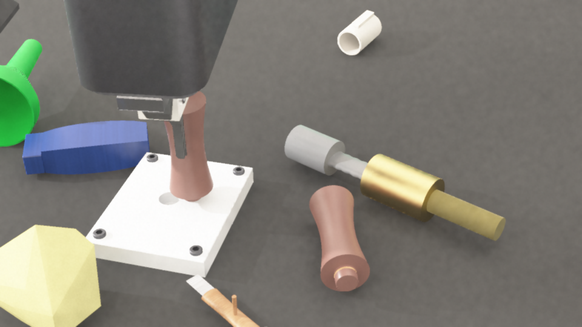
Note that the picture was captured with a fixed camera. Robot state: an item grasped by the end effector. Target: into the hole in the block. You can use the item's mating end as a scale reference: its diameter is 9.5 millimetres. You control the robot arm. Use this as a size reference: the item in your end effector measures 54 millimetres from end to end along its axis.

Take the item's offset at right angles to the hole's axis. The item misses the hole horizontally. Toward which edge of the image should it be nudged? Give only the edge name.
left
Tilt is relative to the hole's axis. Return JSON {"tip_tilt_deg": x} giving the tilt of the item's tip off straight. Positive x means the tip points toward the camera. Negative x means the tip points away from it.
{"tip_tilt_deg": -3}
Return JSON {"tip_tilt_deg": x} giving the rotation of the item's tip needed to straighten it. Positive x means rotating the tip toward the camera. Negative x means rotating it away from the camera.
{"tip_tilt_deg": 3}
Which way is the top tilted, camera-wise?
Toward the camera.
